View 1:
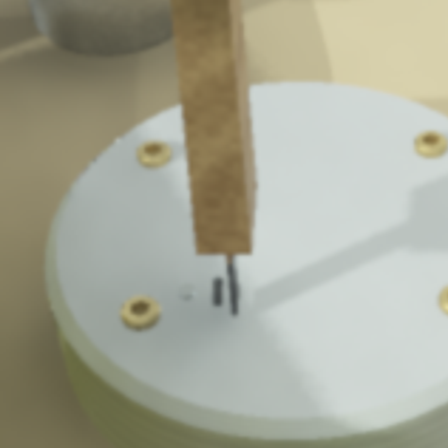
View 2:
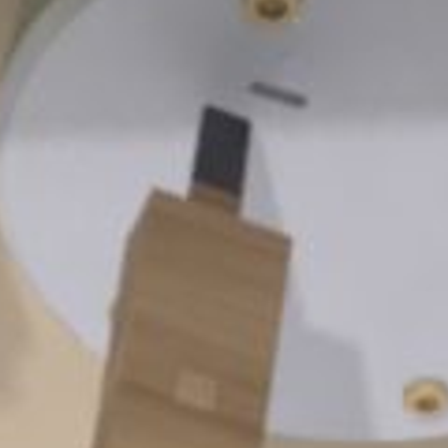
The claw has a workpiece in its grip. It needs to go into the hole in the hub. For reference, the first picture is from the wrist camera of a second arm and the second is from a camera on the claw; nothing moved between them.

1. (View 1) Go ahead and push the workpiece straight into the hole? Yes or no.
No. Roll the workpiece 3° counterclockwise, as seen from its rear end. Shift the workpiece 2 mm left and 3 mm to the far side. Then push it straight in.
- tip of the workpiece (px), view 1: (235, 303)
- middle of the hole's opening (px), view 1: (217, 291)
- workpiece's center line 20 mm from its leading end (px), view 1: (223, 170)
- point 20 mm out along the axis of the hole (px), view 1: (203, 156)
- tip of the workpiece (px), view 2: (227, 115)
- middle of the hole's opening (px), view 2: (278, 94)
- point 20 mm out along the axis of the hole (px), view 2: (264, 290)
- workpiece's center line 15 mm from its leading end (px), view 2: (206, 257)
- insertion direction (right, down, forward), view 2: [0.12, -0.73, 0.67]
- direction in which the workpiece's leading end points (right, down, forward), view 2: [0.15, -0.72, 0.68]
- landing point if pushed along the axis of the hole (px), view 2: (228, 103)
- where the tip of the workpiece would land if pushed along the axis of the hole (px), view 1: (236, 311)
